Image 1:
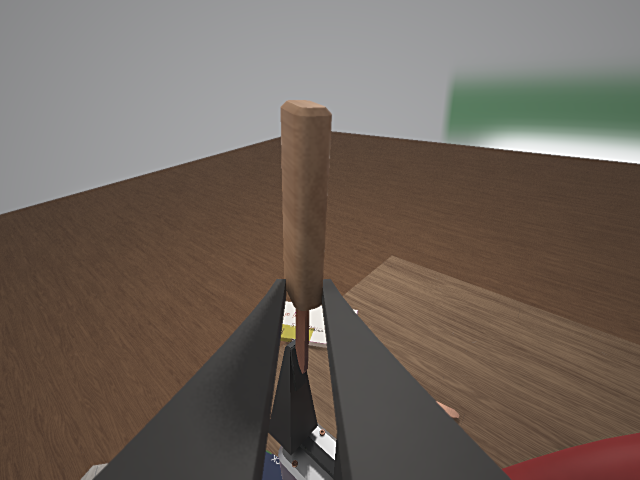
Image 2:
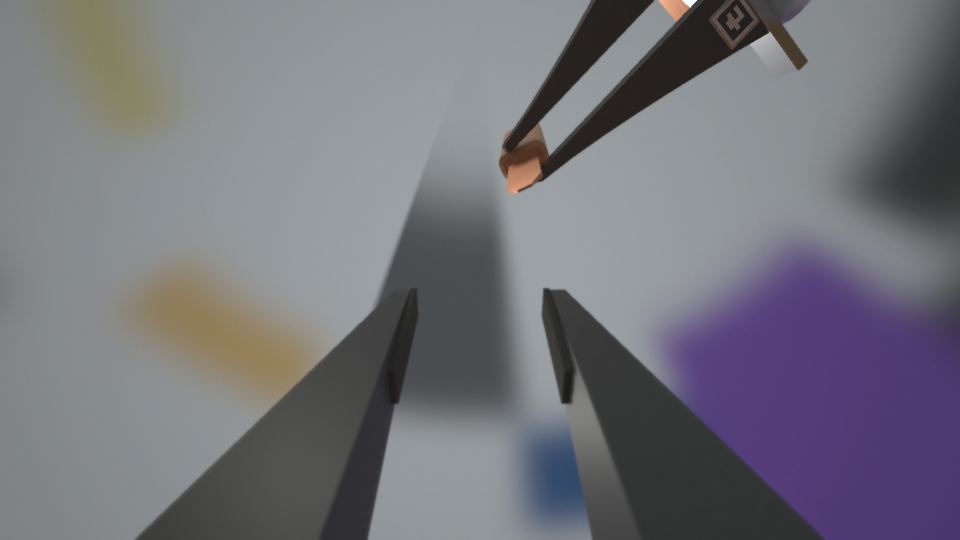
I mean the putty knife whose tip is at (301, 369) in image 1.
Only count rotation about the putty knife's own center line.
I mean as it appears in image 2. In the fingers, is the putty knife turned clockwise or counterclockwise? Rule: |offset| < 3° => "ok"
Clockwise
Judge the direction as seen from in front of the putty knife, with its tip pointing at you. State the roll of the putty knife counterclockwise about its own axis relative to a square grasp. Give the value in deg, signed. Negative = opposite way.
-19
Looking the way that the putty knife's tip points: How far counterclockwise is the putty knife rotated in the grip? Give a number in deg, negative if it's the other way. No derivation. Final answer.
19
